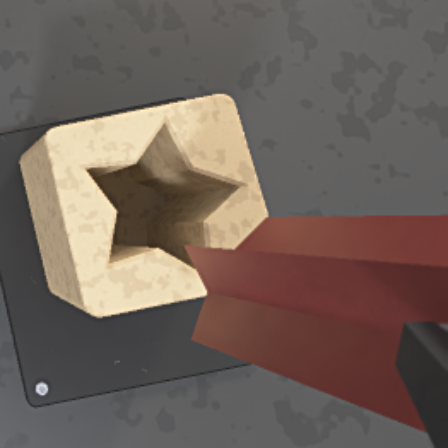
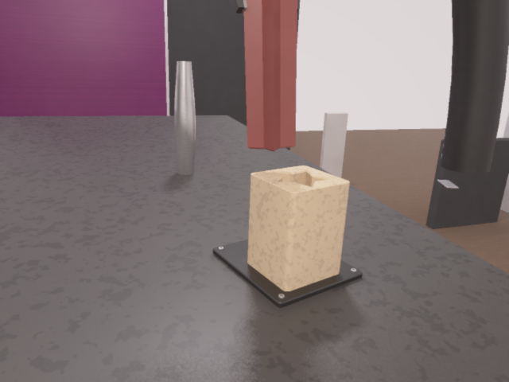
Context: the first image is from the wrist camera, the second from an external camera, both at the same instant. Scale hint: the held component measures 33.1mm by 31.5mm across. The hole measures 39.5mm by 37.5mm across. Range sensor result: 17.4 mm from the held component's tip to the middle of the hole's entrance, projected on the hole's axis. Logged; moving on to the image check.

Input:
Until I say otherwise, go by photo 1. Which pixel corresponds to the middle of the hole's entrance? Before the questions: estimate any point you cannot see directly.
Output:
x=161, y=202

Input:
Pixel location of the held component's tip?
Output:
x=247, y=291

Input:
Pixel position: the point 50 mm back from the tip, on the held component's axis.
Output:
x=379, y=317

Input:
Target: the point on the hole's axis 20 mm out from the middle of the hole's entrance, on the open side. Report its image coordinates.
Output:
x=185, y=199

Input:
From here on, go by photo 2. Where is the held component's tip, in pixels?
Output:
x=270, y=146

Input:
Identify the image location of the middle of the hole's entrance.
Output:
x=299, y=177

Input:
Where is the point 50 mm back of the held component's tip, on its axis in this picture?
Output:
x=270, y=71

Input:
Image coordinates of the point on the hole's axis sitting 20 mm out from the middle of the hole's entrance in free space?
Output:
x=301, y=148

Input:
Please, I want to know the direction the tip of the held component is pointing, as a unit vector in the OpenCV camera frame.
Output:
[0.02, 0.95, 0.32]

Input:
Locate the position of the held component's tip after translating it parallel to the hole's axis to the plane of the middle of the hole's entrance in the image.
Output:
x=269, y=170

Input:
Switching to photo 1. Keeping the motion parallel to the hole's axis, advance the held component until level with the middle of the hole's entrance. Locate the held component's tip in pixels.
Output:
x=220, y=286

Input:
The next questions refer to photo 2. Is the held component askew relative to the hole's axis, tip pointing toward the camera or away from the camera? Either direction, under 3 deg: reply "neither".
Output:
neither

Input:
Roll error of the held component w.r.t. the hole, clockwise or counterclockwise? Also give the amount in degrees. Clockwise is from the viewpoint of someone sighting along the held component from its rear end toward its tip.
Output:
Clockwise, 11 deg

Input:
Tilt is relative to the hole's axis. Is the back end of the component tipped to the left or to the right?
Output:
left

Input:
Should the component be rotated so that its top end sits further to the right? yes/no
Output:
yes

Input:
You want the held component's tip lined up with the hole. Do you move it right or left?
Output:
Right

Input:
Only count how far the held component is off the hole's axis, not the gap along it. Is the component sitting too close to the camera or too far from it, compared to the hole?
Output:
Too far

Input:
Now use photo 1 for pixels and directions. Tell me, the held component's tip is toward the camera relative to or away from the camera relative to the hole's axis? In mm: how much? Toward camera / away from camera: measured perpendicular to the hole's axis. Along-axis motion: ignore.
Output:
Away, 14 mm

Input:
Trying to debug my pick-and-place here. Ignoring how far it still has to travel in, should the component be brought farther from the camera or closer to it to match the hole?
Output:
Closer

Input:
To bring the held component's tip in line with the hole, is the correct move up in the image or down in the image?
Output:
Up
